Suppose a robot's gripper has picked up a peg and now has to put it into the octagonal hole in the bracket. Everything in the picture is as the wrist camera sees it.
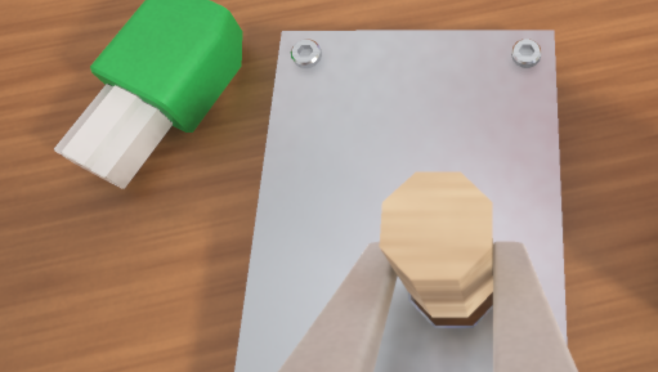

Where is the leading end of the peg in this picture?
(450, 273)

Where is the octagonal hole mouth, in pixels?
(454, 280)

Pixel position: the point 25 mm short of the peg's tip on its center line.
(438, 231)

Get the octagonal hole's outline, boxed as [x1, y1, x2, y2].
[410, 238, 498, 325]

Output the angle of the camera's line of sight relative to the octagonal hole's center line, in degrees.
12°

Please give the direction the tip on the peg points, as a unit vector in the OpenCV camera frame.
[0.01, 0.39, 0.92]

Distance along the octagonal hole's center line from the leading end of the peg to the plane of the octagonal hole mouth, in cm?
Can't tell exactly from nearly end-on: roughly 0 to 0.9 cm. A side view would help.

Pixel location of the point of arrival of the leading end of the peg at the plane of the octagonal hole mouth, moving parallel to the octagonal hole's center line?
(453, 282)

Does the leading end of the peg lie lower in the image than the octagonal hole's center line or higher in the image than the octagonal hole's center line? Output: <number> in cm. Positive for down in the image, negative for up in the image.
0.0
